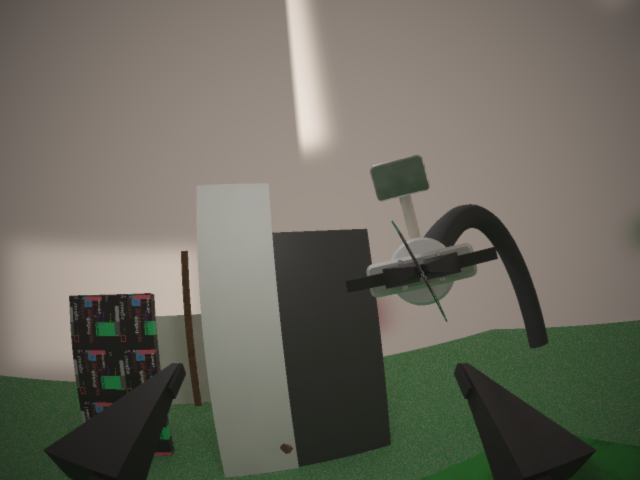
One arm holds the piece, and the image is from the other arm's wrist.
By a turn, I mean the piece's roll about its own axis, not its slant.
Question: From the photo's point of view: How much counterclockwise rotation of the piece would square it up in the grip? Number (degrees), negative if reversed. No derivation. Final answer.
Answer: -17
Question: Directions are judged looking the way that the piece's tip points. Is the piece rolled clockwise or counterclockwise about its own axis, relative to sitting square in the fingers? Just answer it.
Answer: Clockwise
